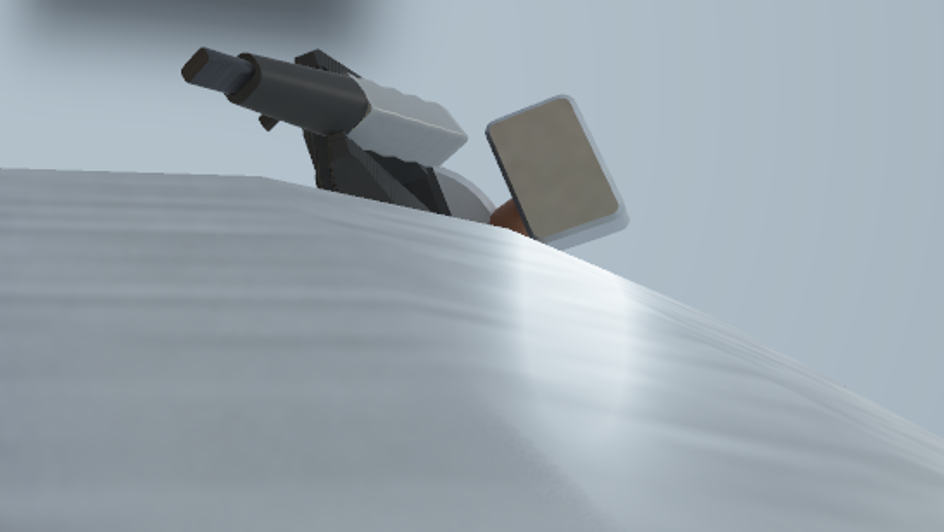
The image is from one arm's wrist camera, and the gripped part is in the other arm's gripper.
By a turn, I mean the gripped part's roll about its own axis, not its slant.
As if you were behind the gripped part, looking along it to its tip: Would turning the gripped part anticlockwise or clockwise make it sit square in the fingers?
anticlockwise
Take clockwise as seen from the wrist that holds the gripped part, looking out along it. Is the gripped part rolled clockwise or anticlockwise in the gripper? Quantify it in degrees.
clockwise, 16.0°
